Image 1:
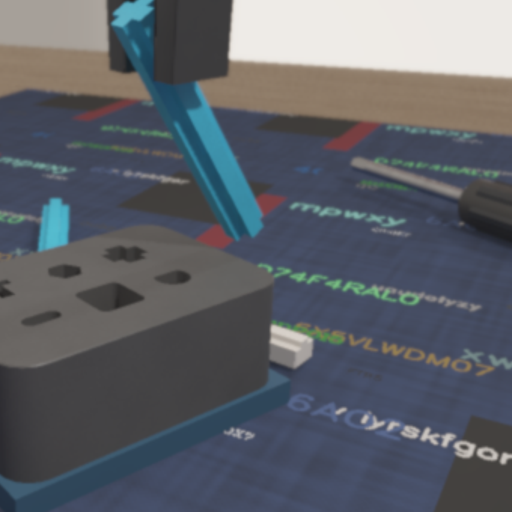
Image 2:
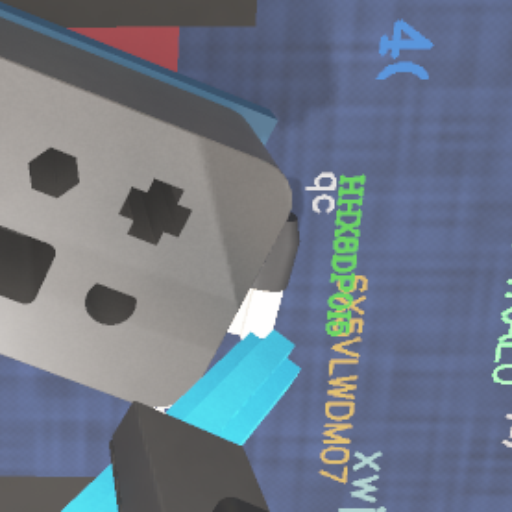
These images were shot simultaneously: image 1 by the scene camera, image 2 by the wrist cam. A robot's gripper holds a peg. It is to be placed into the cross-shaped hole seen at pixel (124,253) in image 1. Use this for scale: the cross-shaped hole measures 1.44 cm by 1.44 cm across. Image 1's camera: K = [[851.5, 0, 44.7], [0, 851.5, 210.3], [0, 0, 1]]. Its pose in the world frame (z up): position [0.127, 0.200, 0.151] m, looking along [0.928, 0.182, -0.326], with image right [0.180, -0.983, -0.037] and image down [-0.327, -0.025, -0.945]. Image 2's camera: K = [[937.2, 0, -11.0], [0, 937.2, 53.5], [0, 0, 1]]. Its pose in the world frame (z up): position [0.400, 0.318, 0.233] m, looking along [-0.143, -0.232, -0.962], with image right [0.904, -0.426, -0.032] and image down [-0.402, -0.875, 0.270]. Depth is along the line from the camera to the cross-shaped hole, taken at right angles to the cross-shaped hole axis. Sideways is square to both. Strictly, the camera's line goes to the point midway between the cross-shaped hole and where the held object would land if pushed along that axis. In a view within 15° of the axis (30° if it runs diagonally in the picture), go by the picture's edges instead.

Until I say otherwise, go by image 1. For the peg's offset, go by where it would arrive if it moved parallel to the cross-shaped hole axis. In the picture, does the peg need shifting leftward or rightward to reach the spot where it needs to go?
It needs shifting leftward.
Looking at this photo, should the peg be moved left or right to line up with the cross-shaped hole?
It should be moved left.
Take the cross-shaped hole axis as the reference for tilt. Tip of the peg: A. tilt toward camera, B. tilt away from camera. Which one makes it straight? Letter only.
A
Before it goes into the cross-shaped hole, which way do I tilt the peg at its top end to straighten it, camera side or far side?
Far side
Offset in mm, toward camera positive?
-8.8 mm
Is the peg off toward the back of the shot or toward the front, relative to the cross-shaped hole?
Toward the back
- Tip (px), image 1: (244, 225)
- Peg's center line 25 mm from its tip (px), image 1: (217, 173)
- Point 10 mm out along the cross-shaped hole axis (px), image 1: (124, 225)
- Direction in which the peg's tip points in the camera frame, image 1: [0.48, 0.67, 0.57]
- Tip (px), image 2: (269, 358)
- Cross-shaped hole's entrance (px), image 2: (155, 212)
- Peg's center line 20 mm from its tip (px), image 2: (239, 391)
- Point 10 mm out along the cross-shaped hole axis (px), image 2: (162, 233)
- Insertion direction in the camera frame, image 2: [0.03, -0.27, 0.96]
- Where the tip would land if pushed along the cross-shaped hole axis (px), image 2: (261, 339)
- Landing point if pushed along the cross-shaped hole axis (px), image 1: (243, 246)
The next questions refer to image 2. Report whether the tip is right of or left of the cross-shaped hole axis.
Right
